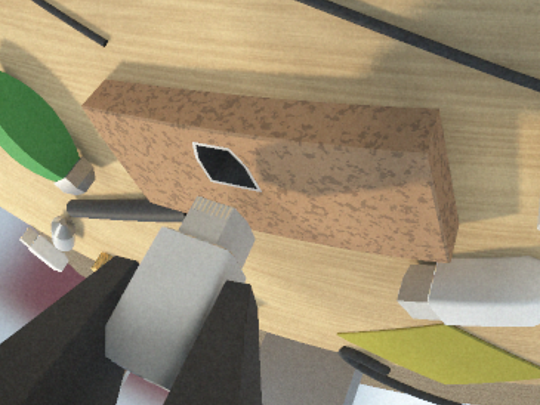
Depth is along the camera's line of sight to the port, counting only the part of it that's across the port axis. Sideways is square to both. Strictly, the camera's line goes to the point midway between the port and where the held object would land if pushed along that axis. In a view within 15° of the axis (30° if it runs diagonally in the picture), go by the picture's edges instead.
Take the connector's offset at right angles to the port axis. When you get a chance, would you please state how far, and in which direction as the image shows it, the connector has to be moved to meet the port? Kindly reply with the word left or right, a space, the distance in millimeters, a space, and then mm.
left 6.4 mm
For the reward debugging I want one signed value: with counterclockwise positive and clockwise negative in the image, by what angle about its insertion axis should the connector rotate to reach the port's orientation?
11°
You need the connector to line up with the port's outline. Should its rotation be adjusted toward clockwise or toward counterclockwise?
It should be adjusted toward counterclockwise.
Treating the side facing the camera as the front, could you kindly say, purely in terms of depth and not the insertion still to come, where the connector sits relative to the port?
Behind it
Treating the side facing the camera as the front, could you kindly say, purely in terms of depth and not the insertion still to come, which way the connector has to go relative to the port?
Toward the front
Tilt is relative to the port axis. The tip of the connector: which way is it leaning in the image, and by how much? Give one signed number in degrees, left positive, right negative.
2°
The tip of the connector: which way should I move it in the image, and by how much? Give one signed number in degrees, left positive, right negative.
-2°
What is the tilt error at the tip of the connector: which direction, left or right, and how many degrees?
Left, 2°
